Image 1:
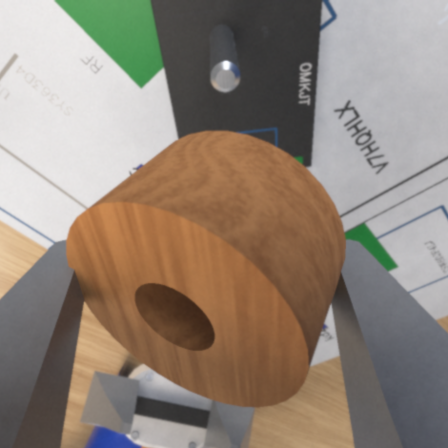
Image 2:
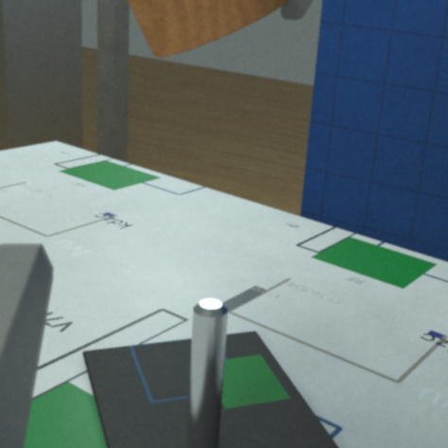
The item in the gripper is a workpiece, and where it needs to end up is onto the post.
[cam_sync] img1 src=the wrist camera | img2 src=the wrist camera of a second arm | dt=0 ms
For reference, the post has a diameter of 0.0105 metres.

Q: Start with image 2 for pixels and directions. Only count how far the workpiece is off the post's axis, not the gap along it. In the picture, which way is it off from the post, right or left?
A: left

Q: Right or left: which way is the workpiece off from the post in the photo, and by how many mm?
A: Left, 1.4 mm

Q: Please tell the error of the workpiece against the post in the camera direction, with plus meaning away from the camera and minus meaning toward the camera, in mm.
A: +1.3 mm

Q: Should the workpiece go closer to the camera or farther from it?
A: Closer

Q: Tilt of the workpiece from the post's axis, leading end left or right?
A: Right

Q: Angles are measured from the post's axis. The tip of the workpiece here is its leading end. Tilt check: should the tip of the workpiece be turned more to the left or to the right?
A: left

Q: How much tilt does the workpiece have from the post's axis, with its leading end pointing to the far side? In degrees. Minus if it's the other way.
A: 3

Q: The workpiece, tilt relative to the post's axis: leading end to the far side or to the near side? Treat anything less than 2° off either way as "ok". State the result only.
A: Far side

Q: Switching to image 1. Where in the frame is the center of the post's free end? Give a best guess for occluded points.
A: (225, 79)

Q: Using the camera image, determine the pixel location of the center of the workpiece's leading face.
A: (235, 231)

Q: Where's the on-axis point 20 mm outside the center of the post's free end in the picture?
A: (227, 103)

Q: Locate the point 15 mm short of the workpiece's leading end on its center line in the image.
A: (195, 286)

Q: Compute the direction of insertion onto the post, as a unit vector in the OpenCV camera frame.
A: [0.00, -0.67, 0.74]

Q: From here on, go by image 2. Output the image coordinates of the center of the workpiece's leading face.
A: (222, 26)

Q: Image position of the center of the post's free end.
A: (211, 303)

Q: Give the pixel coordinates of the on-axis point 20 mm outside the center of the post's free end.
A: (214, 241)

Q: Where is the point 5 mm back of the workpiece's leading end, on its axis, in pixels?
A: (214, 7)

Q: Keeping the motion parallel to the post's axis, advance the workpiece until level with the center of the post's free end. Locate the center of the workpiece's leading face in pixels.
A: (206, 301)

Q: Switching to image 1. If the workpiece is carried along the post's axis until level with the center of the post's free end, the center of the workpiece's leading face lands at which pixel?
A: (222, 74)

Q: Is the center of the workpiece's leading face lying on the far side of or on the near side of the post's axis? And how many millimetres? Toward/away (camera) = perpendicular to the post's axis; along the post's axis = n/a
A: Near side, 1.7 mm

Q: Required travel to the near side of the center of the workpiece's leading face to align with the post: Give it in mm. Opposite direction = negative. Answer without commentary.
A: -1.7
